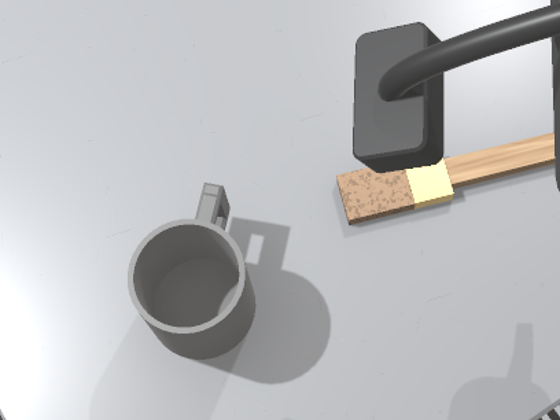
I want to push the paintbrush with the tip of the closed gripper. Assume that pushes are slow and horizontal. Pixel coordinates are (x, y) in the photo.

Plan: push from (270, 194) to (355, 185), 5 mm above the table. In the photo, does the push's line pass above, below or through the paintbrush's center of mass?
Through it

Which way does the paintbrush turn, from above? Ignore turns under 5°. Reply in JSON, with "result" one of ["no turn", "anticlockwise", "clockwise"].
{"result": "no turn"}
